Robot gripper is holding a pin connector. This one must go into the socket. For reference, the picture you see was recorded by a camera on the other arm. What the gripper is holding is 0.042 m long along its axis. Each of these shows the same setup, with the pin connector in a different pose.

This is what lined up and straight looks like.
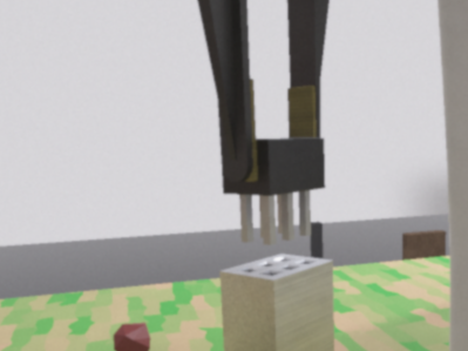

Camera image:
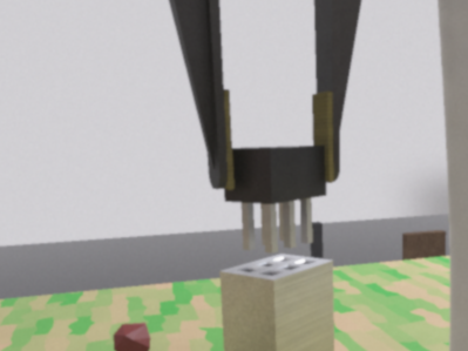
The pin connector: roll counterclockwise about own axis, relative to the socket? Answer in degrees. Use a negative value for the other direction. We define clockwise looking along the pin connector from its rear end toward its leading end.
0
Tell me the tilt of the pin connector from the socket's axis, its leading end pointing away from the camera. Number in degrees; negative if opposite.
0
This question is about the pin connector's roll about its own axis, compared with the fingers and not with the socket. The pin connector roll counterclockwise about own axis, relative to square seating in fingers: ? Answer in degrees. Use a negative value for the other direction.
25

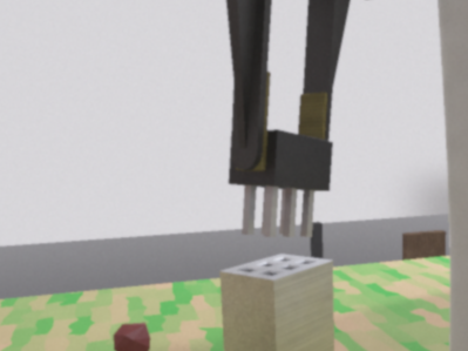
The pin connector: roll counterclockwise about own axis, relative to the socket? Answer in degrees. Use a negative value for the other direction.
-1
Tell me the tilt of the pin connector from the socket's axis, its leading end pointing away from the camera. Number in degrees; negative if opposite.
-6
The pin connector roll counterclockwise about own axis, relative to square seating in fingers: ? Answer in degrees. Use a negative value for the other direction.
-2

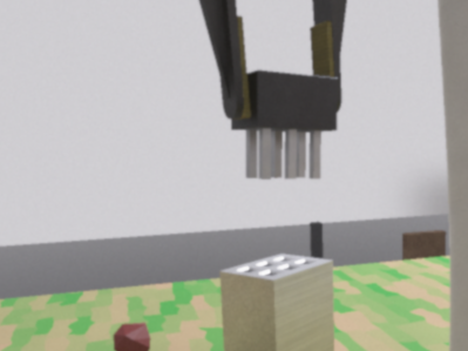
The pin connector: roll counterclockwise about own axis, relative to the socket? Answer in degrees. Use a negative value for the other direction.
-22
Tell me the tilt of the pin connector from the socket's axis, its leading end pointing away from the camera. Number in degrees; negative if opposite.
-1
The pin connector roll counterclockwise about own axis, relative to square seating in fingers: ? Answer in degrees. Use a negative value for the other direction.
0

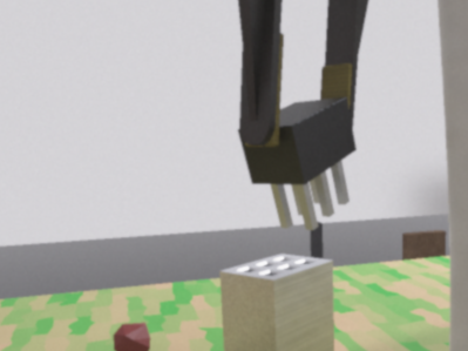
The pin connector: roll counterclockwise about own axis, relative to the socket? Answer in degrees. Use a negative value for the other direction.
0
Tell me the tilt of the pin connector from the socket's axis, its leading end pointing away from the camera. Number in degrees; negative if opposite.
14
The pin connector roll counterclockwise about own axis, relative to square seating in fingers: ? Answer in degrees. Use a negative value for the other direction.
0

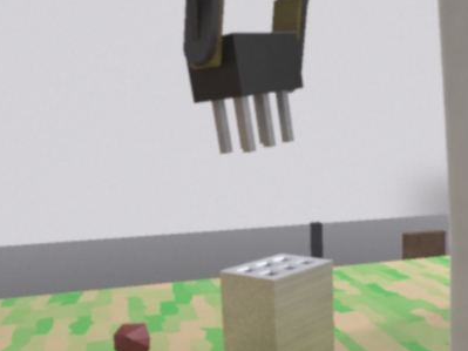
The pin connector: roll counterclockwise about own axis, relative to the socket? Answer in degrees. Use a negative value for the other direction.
0
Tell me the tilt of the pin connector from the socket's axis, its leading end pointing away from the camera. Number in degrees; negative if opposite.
5
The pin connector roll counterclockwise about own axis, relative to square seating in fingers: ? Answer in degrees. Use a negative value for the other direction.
0

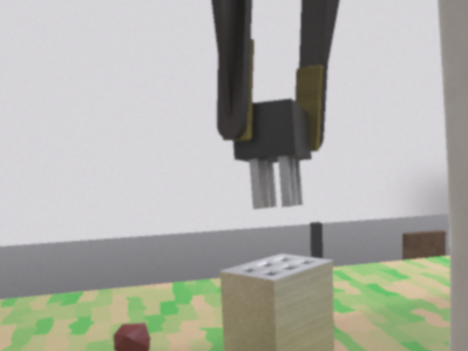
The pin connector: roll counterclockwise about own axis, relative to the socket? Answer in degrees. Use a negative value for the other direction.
26
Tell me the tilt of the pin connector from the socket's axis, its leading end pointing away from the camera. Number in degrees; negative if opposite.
-6
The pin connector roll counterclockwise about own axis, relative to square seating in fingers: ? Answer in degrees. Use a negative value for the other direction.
26

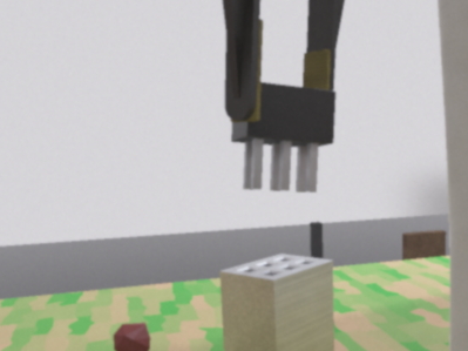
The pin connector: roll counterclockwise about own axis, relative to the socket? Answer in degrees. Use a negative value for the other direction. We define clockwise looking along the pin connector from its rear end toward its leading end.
-32
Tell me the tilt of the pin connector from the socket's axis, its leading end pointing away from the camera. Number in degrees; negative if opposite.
-6
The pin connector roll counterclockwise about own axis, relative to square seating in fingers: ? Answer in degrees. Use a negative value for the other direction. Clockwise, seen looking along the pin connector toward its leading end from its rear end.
-32
